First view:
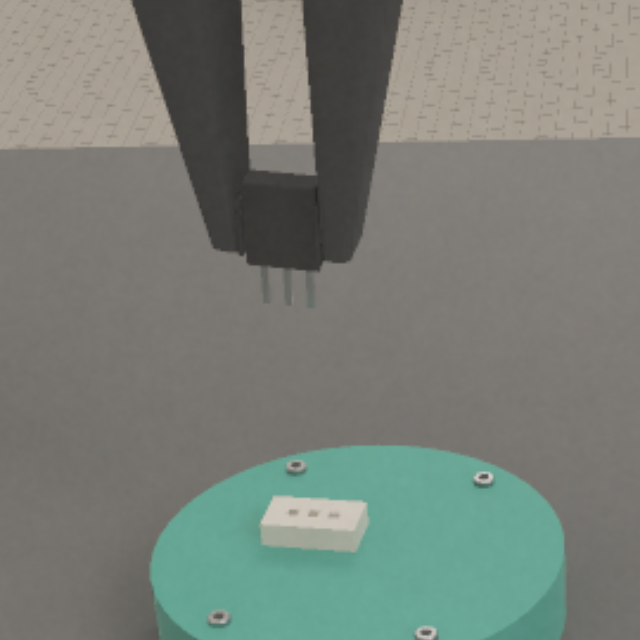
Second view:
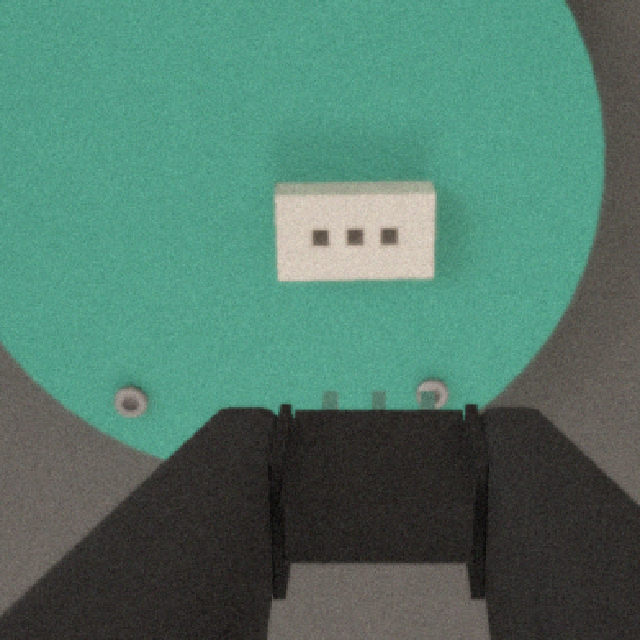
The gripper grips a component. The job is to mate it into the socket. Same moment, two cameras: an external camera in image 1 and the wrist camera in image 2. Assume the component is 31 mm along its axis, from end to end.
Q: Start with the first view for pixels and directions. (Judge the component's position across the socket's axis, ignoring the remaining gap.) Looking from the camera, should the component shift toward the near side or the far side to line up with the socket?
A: Far side
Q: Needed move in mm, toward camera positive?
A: -2.3 mm
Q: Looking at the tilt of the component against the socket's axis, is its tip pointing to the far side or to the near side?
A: Far side
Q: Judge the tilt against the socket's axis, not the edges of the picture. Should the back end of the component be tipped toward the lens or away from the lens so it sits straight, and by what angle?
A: Away from the lens, 7°
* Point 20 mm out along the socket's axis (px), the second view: (362, 289)
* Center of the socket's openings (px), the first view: (313, 513)
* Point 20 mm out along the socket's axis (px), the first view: (306, 440)
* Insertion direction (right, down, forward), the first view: [0.05, 0.81, 0.58]
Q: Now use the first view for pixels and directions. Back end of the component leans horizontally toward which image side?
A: Right
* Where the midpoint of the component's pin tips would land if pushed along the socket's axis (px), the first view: (311, 518)
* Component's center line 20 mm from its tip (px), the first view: (284, 225)
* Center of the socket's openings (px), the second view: (355, 237)
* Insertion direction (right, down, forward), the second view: [-0.06, -0.48, 0.88]
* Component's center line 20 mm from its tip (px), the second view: (378, 476)
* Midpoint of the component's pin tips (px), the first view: (289, 304)
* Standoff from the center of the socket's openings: 56.2 mm
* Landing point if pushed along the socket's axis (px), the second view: (354, 222)
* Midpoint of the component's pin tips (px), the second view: (378, 396)
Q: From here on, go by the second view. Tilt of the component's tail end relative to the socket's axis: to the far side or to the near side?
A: Near side
